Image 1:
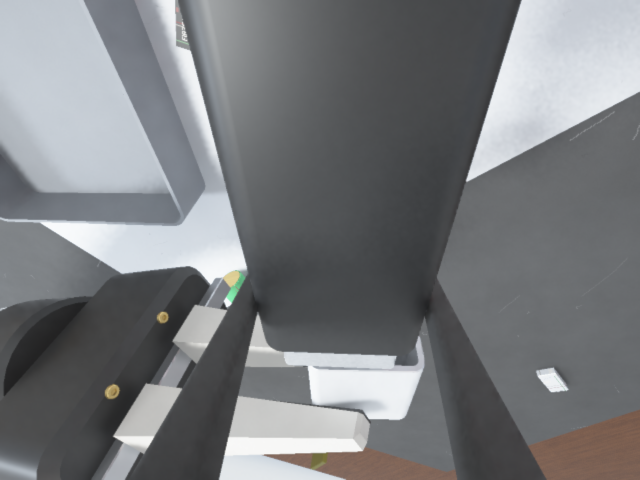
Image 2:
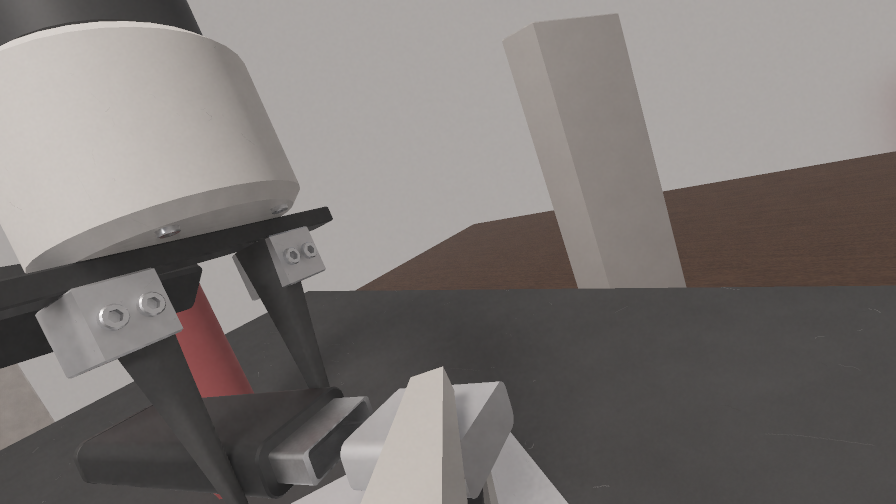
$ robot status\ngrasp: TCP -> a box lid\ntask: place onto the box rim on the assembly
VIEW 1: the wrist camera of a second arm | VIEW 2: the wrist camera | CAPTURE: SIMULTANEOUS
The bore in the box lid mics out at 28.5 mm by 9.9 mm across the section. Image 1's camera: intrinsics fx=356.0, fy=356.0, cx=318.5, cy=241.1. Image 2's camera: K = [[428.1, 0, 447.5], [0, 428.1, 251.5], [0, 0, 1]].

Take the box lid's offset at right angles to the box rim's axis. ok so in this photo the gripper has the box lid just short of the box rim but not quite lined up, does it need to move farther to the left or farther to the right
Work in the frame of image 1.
farther to the left

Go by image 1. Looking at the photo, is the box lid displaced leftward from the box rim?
No

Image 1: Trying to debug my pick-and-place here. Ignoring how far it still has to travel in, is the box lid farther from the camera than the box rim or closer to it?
Farther

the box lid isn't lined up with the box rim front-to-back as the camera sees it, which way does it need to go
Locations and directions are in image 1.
forward, toward the camera
